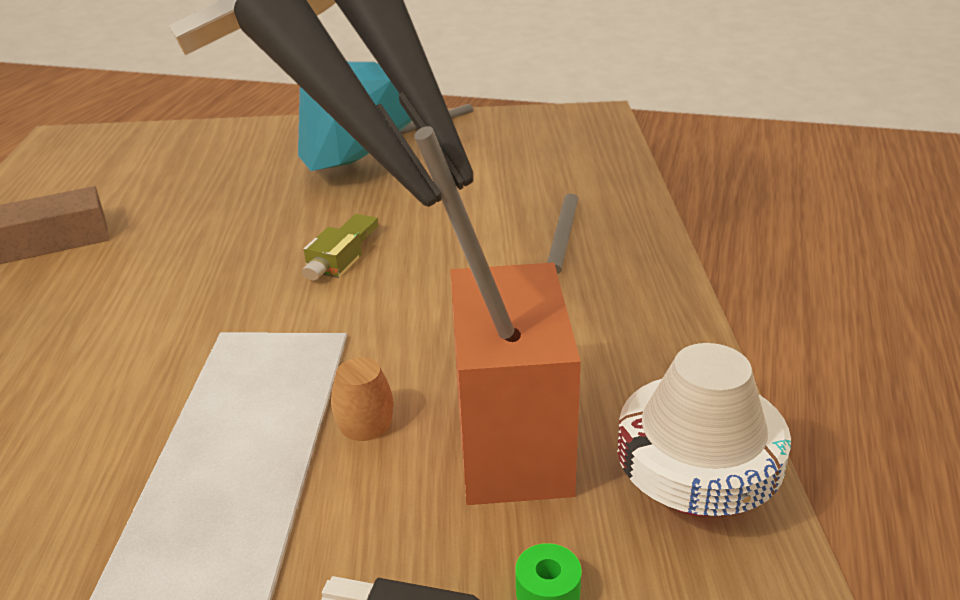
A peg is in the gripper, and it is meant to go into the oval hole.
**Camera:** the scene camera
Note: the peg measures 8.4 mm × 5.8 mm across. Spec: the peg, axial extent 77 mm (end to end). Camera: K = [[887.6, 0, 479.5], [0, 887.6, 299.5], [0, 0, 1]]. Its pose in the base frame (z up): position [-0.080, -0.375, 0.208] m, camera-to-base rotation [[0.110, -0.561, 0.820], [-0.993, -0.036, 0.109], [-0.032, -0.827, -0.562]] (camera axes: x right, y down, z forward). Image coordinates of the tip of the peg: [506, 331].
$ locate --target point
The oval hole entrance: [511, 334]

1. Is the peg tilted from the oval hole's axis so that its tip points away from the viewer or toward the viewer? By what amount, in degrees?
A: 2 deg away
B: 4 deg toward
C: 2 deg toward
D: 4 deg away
A
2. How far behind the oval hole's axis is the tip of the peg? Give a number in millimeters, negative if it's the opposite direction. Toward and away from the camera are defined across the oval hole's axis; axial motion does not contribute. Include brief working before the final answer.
Tip at [506, 331], oval hole at [511, 334]
Gap along the axis ≈ 1.3 mm
Pushed straight in, it lands at [506, 334]
Its miss has a component of 0.4 px away from the viewer
Scale that way ≈ 1.75 px/mm
Offset = 0.4 / 1.75 = 0.2 mm
Answer: 0.2
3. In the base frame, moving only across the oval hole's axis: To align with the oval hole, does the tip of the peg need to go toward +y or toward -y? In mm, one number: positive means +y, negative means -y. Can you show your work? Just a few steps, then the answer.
Move to the right ≈ 1.9 mm, along [0.09, -1.00, 0.00]
Move away from the viewer ≈ -0.2 mm, along [1.00, 0.09, 0.00]
y: 1.9 × -1.0 + -0.2 × 0.09 = -1.9 mm
Answer: -1.9
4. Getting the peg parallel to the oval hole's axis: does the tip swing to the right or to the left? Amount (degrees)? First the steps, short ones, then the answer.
Tip at [506, 331]
50 mm back along its center line: [455, 209]
If it were straight, that would be at [503, 199]
The difference has a component of 48.1 px to the left
At about 3.24 px/mm, that's 48.1 / 3.24 = 14.8 mm
Its rear end leans asin(14.8 / 50) = 17° that way, so its tip points to the right
Answer: left, 17 deg
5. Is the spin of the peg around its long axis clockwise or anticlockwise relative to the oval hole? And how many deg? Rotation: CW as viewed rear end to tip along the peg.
0 deg
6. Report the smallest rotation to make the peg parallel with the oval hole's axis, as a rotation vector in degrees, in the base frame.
[17, 3, 0]
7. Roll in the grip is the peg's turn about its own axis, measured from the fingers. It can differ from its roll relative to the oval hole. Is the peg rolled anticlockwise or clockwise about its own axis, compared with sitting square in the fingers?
clockwise
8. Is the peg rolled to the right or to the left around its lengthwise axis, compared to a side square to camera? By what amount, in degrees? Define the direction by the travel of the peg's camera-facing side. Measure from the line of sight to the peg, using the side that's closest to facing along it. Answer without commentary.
left, 8 deg
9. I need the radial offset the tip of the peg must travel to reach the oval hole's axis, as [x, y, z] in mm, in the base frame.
[-0.1, -1.9, 0.0]
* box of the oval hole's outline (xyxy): [502, 327, 520, 341]
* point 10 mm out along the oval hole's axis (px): [511, 310]
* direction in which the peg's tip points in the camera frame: [0.33, 0.77, 0.55]
